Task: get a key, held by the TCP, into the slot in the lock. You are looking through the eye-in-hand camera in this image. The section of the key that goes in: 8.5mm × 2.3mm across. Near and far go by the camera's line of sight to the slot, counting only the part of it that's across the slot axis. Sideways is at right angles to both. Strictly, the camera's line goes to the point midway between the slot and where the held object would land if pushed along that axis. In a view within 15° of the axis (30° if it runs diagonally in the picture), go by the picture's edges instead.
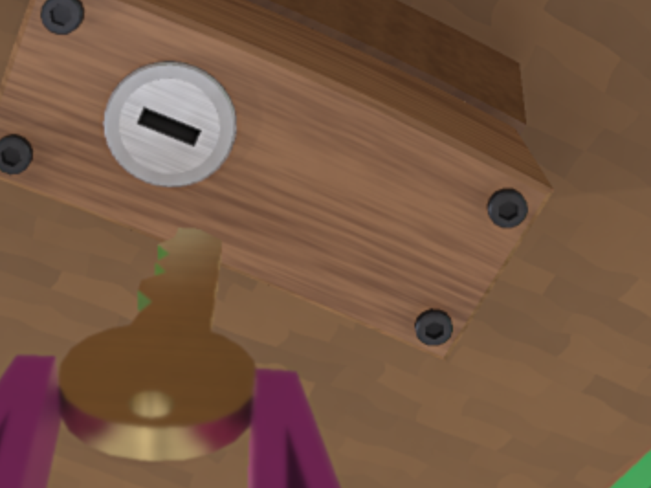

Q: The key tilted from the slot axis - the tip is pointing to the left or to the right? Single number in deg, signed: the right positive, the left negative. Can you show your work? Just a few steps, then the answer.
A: Tip at (188, 236)
30 mm back along its center line: (163, 360)
If it were straight, that would be at (152, 361)
The difference has a component of 9.9 px to the right
At about 10.36 px/mm, that's 9.9 / 10.36 = 1.0 mm
Its back end leans asin(1.0 / 30) = 2° that way, so its tip points to the left
Final answer: -2

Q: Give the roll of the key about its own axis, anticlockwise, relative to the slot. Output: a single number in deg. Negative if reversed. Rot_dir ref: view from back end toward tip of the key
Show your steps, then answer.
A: Across its tip, its midline runs from (178, 236) to (198, 237)
Matched to the slot, that would run from (178, 233) to (198, 240)
So it's rolled about 19° anticlockwise
Final answer: +19

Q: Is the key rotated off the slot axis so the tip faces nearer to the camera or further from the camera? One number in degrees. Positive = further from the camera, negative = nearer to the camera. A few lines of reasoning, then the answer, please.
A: If it were straight, the key would be seen about 24° from end-on
It's seen about 24° from end-on
Its back end leans 24 - 24 = 0°
Final answer: 0

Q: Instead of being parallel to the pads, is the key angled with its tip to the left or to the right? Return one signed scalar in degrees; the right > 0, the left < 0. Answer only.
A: +1

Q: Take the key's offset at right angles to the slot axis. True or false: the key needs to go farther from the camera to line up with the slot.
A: False

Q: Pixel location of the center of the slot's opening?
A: (169, 126)

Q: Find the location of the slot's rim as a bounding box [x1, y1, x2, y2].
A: [136, 106, 202, 147]

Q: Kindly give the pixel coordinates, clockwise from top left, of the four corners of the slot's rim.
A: (143, 106), (202, 130), (194, 147), (136, 123)

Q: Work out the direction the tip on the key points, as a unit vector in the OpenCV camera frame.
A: [-0.02, -0.62, 0.79]

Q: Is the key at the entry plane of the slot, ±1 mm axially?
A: No

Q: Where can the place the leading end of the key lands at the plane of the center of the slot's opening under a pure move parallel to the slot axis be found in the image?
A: (208, 173)
